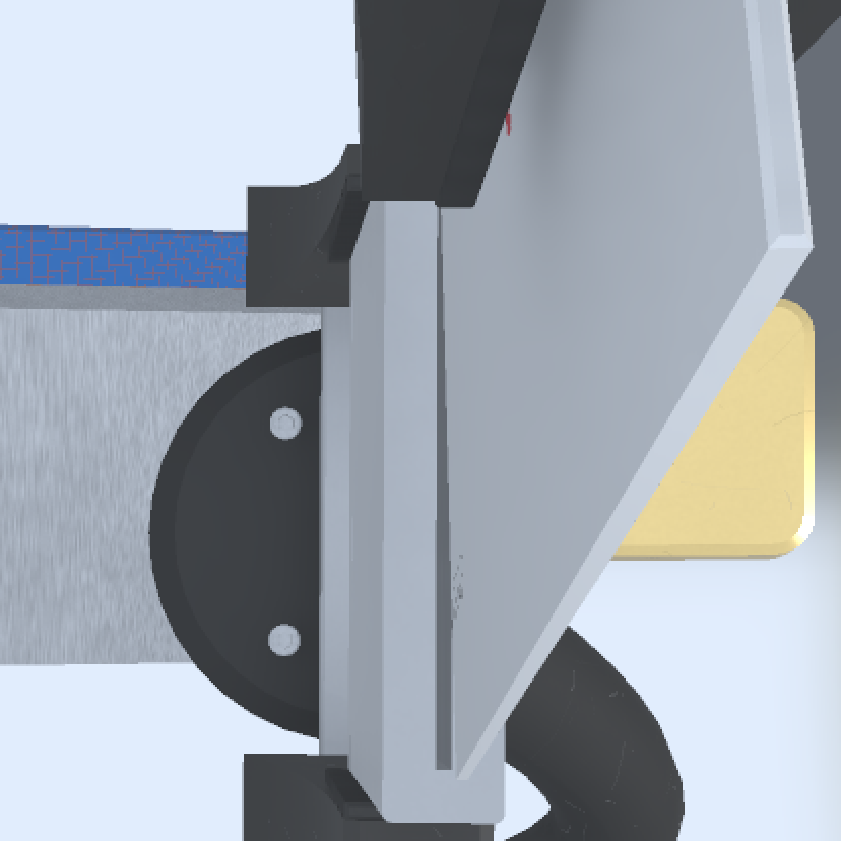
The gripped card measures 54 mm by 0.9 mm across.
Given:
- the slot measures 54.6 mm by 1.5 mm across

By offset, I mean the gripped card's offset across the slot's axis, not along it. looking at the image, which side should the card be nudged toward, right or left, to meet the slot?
right

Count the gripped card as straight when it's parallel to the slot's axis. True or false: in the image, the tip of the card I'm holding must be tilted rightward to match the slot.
False

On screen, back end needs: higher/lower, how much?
Lower, 14°

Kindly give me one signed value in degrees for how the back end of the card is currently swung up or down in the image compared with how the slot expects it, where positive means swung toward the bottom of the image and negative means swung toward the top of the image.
-14°

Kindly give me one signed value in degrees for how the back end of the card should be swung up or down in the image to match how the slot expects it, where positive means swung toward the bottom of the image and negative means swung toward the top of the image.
+14°
